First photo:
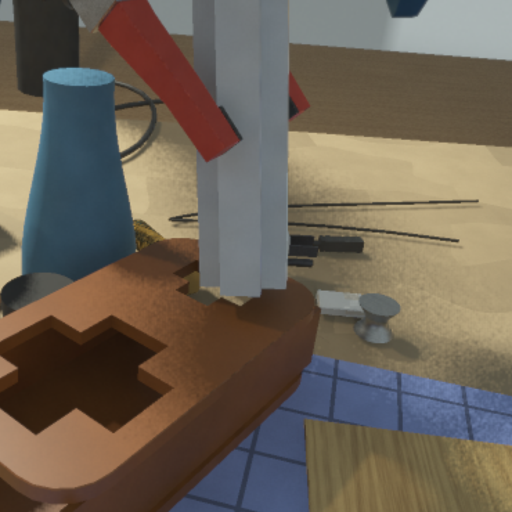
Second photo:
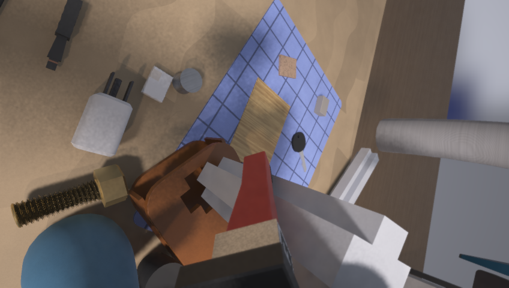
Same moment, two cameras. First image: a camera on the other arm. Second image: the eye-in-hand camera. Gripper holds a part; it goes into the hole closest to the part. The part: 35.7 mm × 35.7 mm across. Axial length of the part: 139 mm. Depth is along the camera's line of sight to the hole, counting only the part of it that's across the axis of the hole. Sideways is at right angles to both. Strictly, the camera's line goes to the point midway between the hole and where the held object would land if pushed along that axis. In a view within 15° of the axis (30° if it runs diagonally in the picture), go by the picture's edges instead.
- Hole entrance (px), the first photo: [217, 281]
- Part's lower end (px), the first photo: [244, 281]
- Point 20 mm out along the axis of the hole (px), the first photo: [221, 241]
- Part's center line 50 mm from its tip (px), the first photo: [243, 165]
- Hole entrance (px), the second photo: [204, 189]
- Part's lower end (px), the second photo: [220, 180]
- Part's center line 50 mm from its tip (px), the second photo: [248, 197]
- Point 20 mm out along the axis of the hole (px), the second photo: [217, 195]
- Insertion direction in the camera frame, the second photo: [-0.66, -0.06, 0.75]
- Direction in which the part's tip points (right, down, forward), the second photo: [-0.47, -0.09, 0.88]
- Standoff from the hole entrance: 6 mm
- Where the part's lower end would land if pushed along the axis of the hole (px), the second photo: [216, 179]
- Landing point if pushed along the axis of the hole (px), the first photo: [242, 293]
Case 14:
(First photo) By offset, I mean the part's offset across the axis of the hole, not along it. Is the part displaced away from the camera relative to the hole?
No
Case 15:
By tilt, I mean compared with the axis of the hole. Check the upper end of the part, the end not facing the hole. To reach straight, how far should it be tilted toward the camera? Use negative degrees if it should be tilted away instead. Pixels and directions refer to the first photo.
11.3°
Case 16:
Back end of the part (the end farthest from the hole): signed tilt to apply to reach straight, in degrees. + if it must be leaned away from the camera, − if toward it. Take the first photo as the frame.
-11.3°
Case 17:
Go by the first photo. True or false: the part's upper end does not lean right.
true
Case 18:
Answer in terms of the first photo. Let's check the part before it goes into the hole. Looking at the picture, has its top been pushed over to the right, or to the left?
Left
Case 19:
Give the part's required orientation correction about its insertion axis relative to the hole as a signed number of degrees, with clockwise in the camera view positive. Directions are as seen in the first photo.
28.6°
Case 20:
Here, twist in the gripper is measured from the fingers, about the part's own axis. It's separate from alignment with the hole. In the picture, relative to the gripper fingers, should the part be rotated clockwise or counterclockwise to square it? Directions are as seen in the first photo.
It should be rotated clockwise.
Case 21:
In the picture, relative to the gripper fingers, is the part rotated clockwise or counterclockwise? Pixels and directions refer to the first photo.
It's rotated counterclockwise.
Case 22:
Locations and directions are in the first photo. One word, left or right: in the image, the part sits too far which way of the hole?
right
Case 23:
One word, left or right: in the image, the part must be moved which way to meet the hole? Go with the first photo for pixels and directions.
left
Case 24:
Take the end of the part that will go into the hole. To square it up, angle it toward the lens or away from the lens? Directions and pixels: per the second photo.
Toward the lens
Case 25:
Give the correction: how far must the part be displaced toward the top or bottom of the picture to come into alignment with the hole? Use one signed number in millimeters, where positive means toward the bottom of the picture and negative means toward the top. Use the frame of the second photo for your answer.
+11 mm
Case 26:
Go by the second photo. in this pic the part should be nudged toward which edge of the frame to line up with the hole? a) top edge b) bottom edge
b
